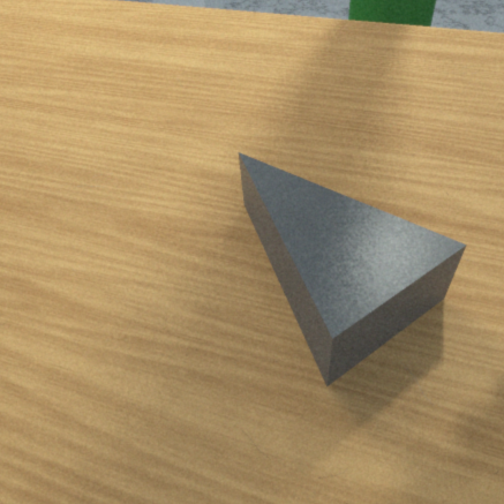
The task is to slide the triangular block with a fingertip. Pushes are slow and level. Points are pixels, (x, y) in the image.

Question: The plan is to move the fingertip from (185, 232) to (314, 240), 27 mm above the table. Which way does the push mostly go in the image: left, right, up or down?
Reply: right

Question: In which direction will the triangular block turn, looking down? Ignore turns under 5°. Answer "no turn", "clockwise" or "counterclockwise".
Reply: no turn
